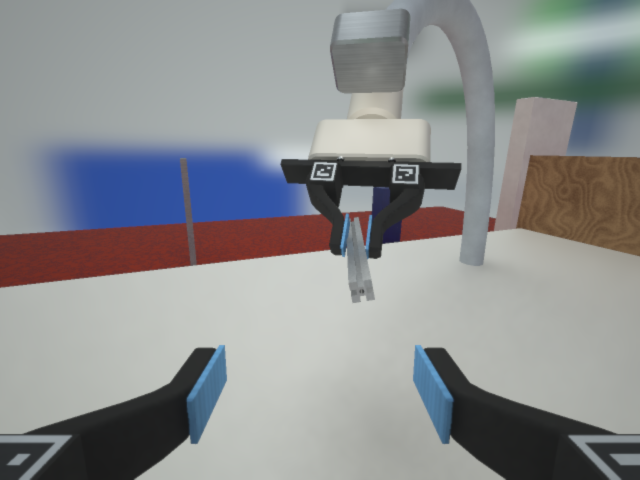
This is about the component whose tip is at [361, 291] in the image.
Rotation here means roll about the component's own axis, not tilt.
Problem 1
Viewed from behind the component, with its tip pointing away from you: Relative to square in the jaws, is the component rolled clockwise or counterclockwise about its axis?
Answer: Clockwise
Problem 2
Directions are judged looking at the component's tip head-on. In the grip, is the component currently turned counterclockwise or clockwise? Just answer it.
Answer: Counterclockwise
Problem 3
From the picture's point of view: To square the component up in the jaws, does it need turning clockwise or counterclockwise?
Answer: Clockwise
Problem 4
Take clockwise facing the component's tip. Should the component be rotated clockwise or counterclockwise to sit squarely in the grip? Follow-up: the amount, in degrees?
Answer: Clockwise, 13°
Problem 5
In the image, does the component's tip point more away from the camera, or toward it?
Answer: Toward
